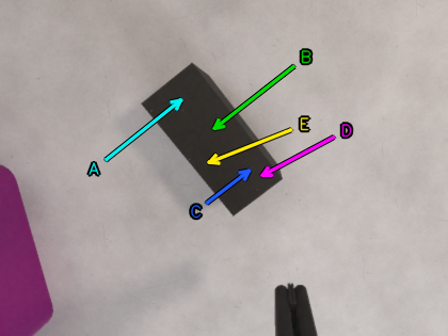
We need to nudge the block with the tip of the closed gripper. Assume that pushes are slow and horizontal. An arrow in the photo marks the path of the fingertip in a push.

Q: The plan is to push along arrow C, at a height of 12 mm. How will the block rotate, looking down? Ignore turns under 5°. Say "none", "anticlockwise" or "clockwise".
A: anticlockwise
